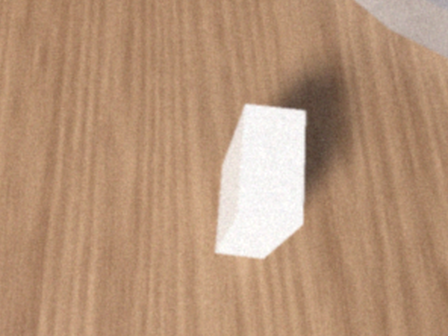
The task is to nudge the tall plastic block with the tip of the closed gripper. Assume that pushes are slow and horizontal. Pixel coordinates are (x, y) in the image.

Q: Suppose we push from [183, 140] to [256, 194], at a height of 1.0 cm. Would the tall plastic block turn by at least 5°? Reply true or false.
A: true
